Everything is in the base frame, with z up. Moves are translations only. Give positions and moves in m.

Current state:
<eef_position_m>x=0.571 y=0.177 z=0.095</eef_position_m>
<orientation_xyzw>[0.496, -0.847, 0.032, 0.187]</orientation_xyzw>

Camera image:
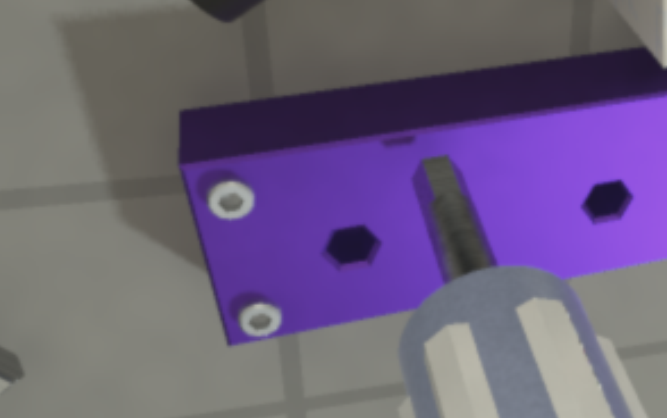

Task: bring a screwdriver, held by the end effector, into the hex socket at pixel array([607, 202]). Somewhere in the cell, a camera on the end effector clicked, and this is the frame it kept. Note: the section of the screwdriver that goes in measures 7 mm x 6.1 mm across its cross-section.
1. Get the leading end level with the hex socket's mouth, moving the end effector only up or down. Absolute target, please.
x=0.571 y=0.177 z=0.090

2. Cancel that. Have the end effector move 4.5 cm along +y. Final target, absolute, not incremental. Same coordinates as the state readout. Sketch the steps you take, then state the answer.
Now at x=0.571 y=0.177 z=0.095
Move by x=0.000 y=0.045 z=0.000
x: 0.571 + 0.000 = 0.571
y: 0.177 + 0.045 = 0.222
z: 0.095 + 0.000 = 0.095
So: x=0.571 y=0.222 z=0.095
